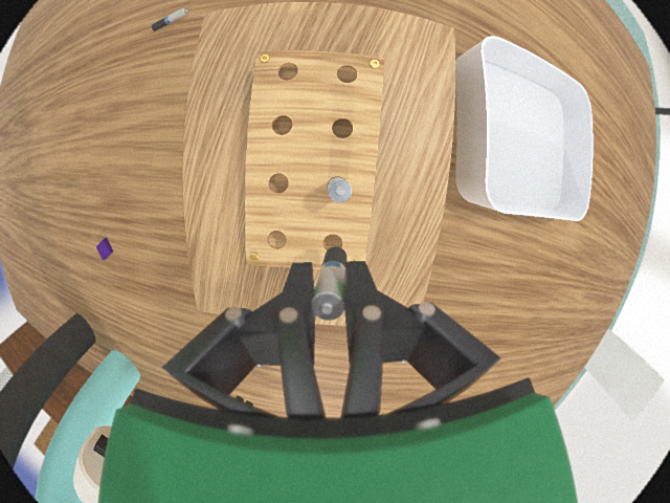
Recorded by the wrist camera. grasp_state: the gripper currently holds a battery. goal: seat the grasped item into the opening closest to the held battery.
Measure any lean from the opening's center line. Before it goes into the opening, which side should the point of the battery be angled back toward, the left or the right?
It should be angled back toward the left.
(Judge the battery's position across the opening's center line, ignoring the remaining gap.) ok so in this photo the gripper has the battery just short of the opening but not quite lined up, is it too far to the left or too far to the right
too far to the right
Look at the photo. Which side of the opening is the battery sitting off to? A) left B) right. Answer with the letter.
B
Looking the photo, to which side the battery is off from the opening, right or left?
Right
